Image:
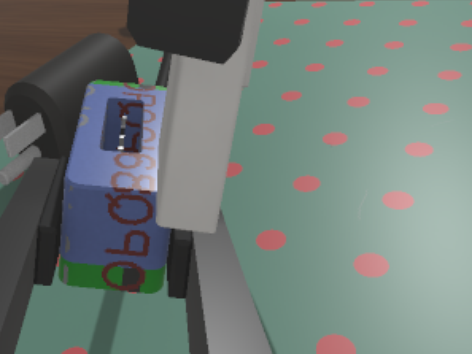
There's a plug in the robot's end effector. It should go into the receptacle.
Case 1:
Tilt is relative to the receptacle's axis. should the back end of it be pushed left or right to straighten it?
left

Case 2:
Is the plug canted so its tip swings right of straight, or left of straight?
Left

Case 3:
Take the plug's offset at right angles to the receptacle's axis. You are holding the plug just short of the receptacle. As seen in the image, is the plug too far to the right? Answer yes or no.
Yes

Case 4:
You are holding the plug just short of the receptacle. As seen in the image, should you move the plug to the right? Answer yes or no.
No

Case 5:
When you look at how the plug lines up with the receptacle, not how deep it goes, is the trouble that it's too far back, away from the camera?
No

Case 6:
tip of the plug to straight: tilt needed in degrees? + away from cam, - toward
+2°

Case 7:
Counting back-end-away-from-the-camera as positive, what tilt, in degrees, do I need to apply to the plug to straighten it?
-2 degrees

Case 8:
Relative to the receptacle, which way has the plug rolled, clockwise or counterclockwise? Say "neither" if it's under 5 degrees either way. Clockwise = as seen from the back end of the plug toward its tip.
neither
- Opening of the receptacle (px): (123,123)
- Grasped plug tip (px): (183,184)
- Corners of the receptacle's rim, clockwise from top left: (107,96), (144,100), (141,154), (98,149)
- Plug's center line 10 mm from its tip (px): (198,95)
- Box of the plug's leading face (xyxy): [155, 142, 215, 236]
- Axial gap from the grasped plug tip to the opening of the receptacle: 11.1 mm
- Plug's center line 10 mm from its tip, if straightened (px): (195,96)
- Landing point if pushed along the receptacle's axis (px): (171,271)
